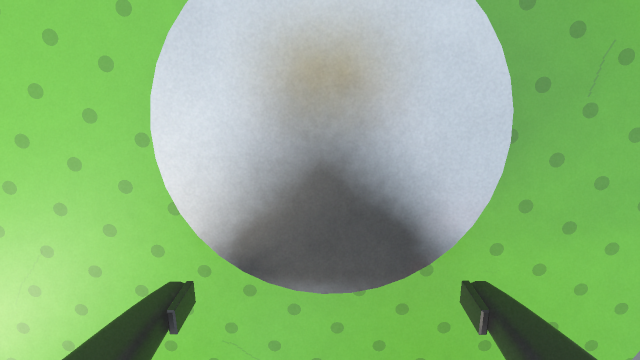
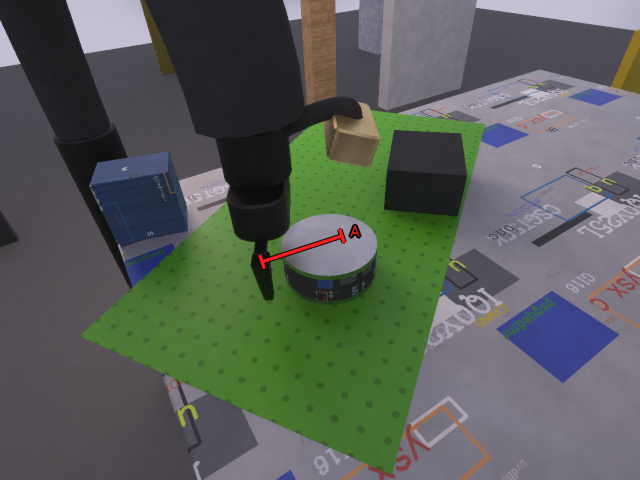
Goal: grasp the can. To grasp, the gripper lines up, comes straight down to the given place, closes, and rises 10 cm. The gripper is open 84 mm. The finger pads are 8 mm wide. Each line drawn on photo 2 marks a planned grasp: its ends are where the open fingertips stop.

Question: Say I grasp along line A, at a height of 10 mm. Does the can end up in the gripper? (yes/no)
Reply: no
